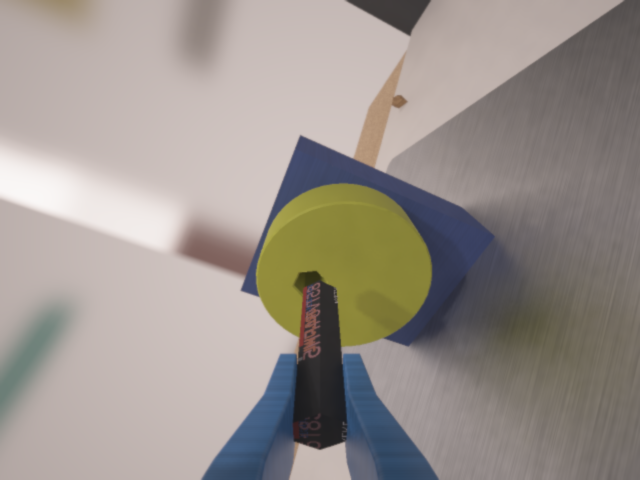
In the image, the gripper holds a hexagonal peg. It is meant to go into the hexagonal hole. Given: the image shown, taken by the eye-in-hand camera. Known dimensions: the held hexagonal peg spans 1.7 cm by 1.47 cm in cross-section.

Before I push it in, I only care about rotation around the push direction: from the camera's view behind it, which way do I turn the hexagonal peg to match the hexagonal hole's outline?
Clockwise
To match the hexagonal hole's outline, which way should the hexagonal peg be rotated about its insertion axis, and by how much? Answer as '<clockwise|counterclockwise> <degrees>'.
clockwise 23
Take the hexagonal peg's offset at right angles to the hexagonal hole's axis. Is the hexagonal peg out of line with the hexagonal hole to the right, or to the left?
right
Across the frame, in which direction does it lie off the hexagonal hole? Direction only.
right
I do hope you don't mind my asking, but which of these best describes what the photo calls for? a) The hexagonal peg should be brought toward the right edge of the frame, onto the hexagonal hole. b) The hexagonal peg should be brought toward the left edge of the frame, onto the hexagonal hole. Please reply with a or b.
b
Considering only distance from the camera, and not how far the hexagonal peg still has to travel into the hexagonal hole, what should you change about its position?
Move it farther from the camera
